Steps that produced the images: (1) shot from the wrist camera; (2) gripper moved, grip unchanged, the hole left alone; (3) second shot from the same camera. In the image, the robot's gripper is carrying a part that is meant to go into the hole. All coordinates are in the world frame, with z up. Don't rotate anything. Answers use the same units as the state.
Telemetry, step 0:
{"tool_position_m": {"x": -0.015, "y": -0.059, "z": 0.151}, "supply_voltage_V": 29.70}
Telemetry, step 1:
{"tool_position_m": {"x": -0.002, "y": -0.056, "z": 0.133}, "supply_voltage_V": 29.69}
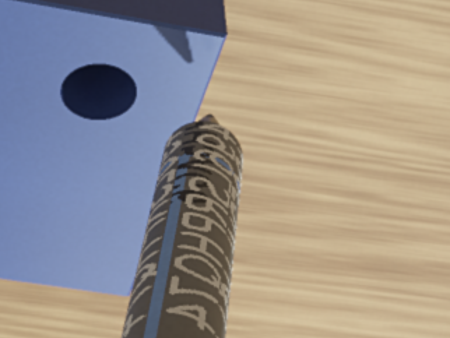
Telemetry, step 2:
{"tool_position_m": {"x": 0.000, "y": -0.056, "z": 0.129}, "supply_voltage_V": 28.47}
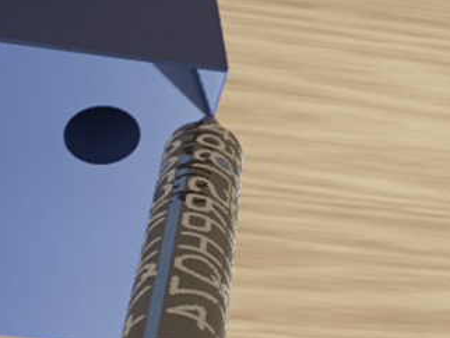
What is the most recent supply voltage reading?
28.47 V
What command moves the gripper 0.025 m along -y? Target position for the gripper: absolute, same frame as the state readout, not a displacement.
{"x": 0.000, "y": -0.081, "z": 0.129}
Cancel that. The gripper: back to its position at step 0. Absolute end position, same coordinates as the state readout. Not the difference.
{"x": -0.015, "y": -0.059, "z": 0.151}
